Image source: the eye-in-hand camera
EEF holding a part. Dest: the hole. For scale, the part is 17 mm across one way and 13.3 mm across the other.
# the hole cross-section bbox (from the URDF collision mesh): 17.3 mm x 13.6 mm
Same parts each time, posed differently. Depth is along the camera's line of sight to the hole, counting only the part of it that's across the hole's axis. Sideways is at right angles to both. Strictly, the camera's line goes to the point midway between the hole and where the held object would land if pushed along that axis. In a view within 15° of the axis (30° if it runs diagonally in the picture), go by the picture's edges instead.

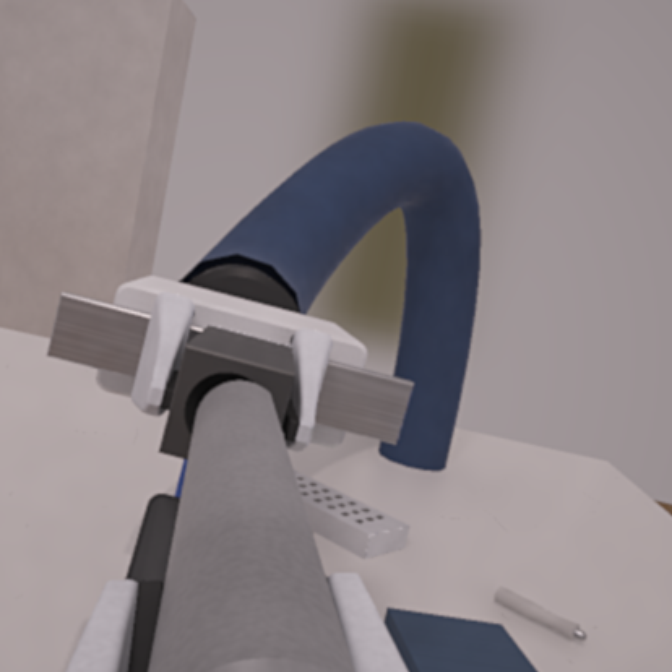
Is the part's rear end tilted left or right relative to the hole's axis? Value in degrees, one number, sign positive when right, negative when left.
4
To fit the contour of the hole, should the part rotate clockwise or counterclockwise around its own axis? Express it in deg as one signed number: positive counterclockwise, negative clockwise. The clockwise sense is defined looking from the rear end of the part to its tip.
-4
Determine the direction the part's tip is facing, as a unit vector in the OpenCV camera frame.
[-0.04, -0.13, 0.99]

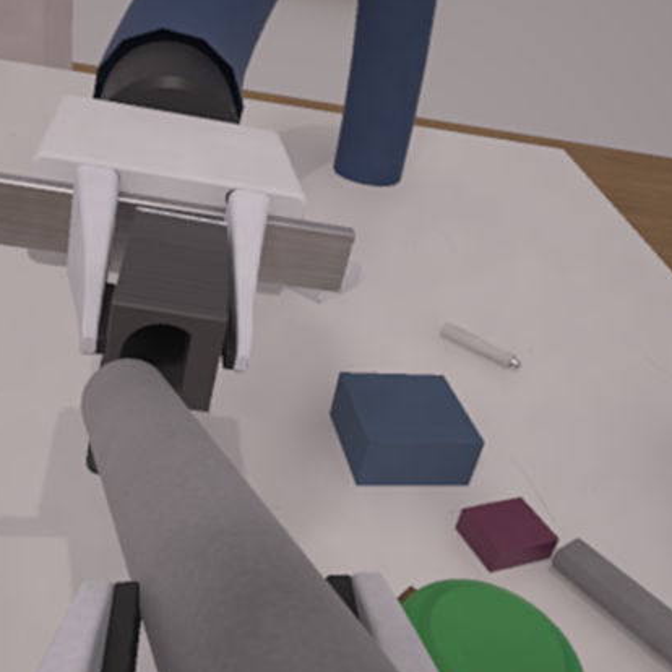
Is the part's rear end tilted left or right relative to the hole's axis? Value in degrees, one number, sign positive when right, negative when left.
11
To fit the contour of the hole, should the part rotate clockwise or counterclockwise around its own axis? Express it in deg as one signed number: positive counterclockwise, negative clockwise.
1
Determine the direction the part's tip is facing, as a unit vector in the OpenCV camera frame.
[-0.29, -0.19, 0.94]

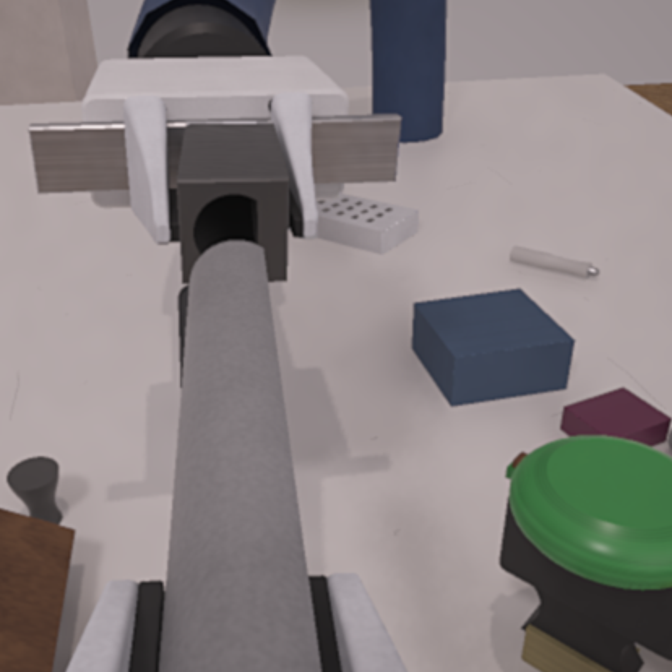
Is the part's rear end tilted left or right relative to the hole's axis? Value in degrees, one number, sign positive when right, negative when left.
0
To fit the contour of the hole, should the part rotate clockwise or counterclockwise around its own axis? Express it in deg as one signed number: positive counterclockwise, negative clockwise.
0
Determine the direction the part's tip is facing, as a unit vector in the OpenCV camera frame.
[-0.04, -0.49, 0.87]

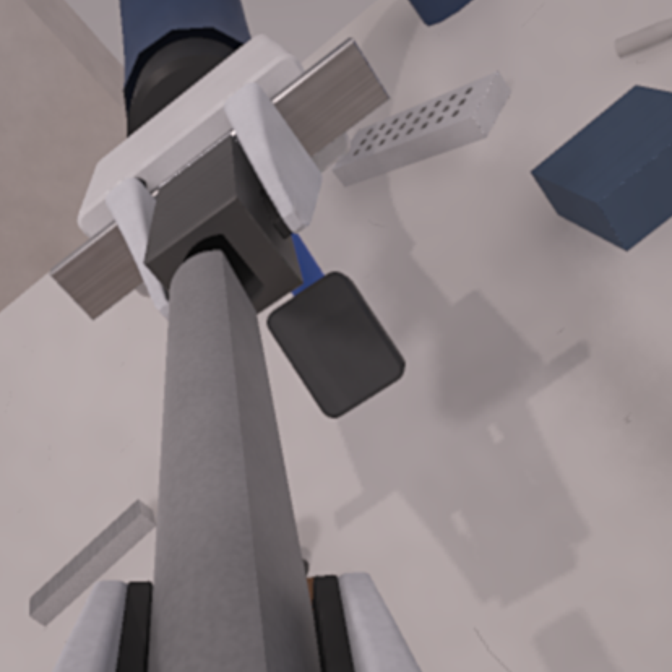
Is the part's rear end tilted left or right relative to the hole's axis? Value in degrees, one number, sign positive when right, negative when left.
2
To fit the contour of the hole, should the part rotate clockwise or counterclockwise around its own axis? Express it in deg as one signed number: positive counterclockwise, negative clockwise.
9
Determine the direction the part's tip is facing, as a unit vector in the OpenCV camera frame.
[-0.08, -0.46, 0.88]

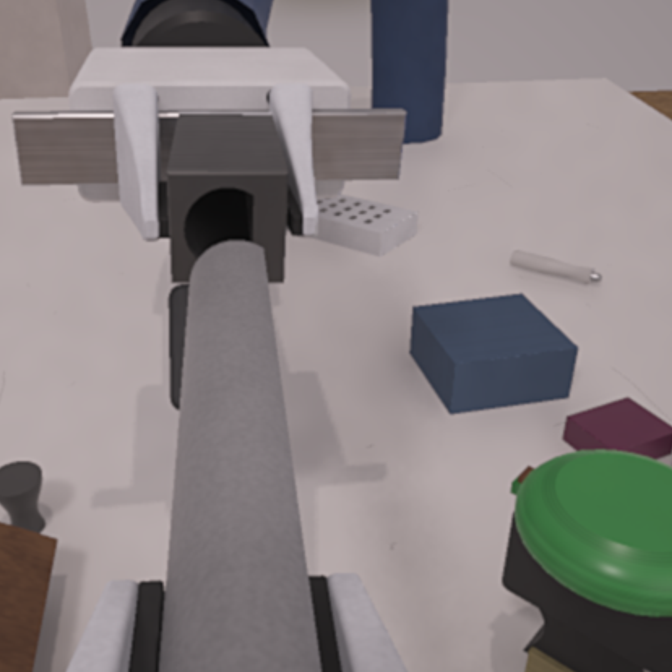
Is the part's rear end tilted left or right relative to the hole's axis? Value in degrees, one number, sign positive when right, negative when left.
0
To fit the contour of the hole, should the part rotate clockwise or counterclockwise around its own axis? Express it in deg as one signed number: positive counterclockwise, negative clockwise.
-1
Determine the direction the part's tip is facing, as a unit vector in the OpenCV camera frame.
[-0.04, -0.49, 0.87]

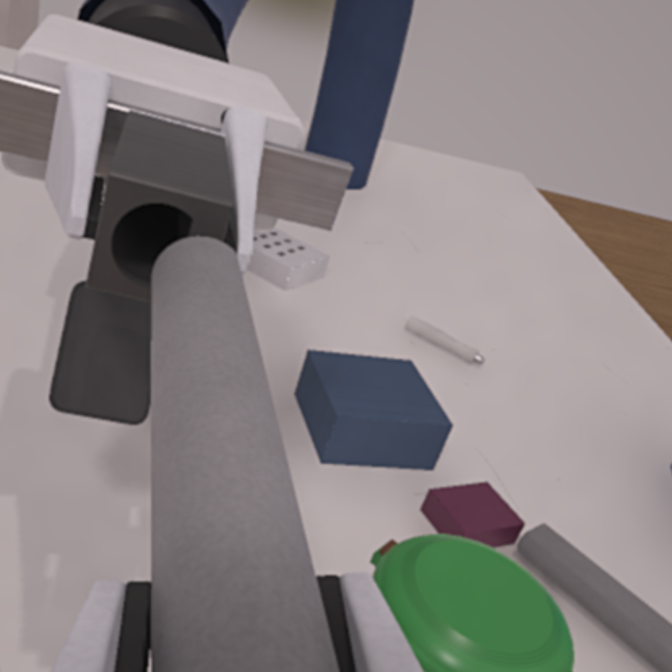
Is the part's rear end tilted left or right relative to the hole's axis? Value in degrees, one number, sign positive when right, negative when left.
3
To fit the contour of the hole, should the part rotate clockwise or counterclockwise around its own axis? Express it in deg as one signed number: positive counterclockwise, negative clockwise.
4
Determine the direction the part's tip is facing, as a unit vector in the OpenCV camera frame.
[-0.11, -0.50, 0.86]

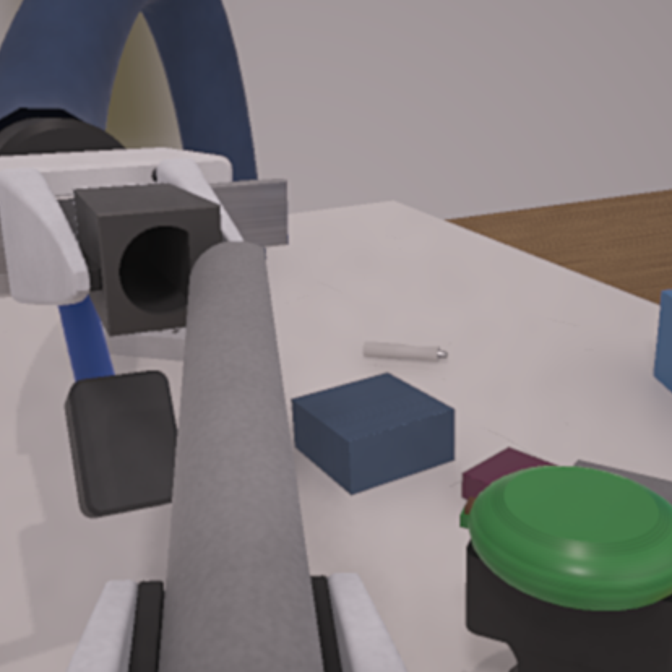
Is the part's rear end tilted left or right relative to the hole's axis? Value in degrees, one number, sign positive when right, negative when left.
-15
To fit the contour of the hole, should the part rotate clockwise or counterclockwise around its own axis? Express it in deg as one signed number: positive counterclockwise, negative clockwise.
2
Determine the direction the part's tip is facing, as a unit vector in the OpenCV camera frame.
[-0.04, -0.49, 0.87]

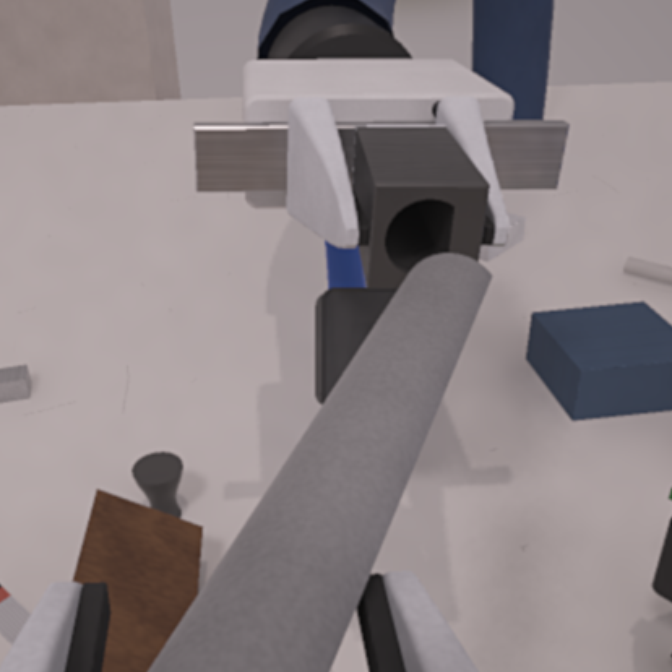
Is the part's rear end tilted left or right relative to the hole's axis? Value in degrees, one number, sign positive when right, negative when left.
-19
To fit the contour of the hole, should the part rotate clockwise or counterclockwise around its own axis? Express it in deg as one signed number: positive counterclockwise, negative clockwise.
15
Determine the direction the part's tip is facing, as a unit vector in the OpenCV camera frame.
[0.40, -0.44, 0.80]
